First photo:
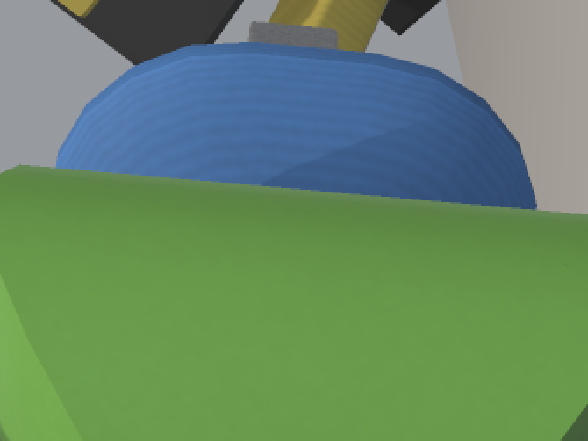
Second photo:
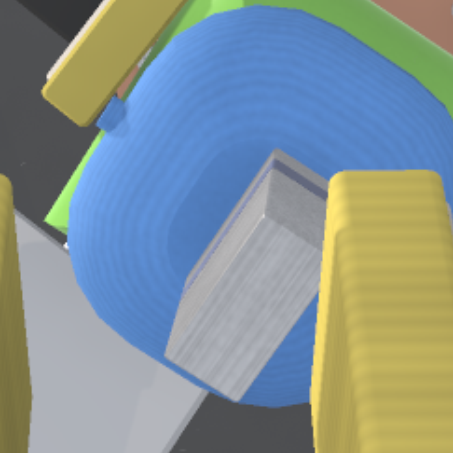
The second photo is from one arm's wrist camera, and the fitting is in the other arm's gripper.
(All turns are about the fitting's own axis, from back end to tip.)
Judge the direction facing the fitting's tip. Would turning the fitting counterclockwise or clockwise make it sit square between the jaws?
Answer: clockwise
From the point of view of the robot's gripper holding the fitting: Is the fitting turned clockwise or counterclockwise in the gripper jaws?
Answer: clockwise
